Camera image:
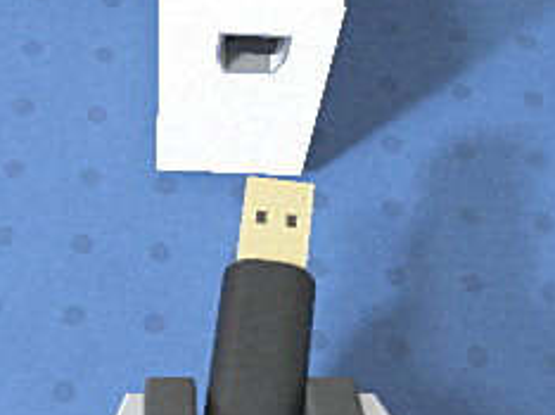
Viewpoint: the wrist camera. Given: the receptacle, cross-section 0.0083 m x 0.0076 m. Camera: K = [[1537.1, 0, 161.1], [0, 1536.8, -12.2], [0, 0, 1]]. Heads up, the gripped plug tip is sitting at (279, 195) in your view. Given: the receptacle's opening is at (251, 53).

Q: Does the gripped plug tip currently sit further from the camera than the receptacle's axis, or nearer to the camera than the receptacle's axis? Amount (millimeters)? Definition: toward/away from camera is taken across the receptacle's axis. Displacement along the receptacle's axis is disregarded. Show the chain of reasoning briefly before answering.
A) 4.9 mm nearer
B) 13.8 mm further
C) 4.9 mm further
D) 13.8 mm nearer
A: Tip at (279, 195), receptacle at (251, 53)
Gap along the axis ≈ 18.1 mm
Pushed straight in, it lands at (273, 75)
Its miss has a component of 22.5 px further from the camera
Scale that way ≈ 4.61 px/mm
Offset = 22.5 / 4.61 = 4.9 mm
Answer: C
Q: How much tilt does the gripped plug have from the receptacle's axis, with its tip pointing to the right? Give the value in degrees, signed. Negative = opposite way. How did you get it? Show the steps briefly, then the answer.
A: Tip at (279, 195)
20 mm back along its center line: (262, 342)
If it were straight, that would be at (286, 347)
The difference has a component of 24.5 px to the left
At about 8.82 px/mm, that's 24.5 / 8.82 = 2.8 mm
Its tail end leans asin(2.8 / 20) = 8° that way, so its tip points to the right
Answer: 8
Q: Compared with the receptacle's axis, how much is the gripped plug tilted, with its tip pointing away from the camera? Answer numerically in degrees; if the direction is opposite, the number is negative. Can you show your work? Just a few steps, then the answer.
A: If it were straight, the gripped plug would be seen about 59° from end-on
It's seen about 56° from end-on
Its tail end leans 59 - 56 = 3° nearer to the camera, so its tip points further from the camera
Answer: 3
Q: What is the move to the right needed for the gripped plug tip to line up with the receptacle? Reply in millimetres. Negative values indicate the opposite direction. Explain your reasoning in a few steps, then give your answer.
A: Tip at (279, 195), receptacle at (251, 53)
Gap along the axis ≈ 18.1 mm
Pushed straight in, it lands at (273, 75)
Its miss has a component of 20.1 px to the right
Scale that way ≈ 7.82 px/mm
Offset = 20.1 / 7.82 = 2.6 mm
Answer: -2.6
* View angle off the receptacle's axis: 53°
